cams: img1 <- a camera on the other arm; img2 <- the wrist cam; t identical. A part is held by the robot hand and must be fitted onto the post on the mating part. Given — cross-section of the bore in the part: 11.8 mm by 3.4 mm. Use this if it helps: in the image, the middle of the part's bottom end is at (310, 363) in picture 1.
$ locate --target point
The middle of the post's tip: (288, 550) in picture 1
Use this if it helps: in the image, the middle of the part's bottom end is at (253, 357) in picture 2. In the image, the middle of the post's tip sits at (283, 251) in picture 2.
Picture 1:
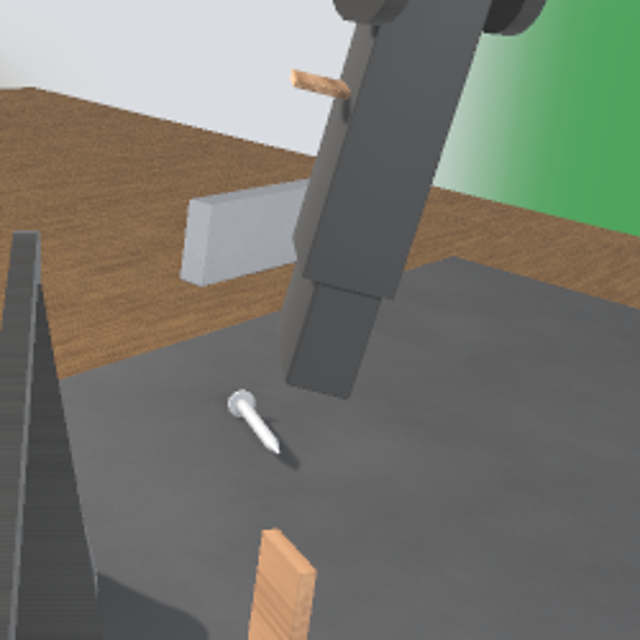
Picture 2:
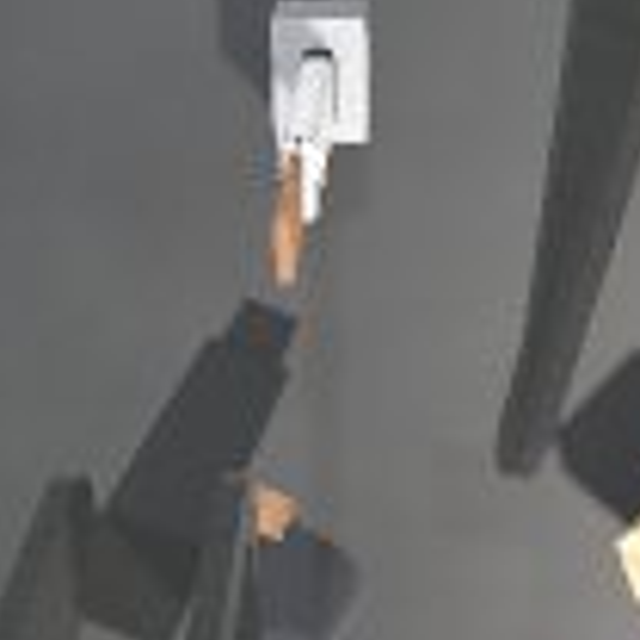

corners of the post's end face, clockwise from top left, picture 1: (261, 530), (278, 528), (317, 571), (300, 573)
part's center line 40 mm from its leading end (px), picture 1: (399, 80)
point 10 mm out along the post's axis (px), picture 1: (298, 480)
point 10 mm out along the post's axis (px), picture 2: (277, 281)
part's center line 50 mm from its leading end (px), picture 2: (162, 530)
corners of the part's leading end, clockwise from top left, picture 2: (245, 295), (301, 319), (260, 418), (207, 395)
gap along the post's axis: 2.41 cm
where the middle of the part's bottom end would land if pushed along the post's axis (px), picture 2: (269, 280)
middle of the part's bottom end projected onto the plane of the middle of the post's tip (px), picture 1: (287, 529)

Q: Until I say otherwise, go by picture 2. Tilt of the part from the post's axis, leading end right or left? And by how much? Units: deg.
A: right, 7°

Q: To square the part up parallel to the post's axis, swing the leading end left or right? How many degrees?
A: left, 7°

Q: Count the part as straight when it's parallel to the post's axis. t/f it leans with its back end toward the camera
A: true

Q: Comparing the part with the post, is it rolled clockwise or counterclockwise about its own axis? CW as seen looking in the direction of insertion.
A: clockwise

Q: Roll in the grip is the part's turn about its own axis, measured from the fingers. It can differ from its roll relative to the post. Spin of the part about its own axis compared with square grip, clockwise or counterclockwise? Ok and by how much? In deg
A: clockwise, 23°

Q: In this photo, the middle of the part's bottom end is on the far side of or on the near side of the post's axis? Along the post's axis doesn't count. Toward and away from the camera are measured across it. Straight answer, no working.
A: far side

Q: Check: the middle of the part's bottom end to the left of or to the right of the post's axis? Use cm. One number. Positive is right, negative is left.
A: -0.11

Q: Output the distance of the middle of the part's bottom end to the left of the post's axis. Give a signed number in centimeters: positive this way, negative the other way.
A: 0.11

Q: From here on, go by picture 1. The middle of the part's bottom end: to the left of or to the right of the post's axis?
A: left

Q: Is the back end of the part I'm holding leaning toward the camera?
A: Yes.

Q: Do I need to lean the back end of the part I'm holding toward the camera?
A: No.
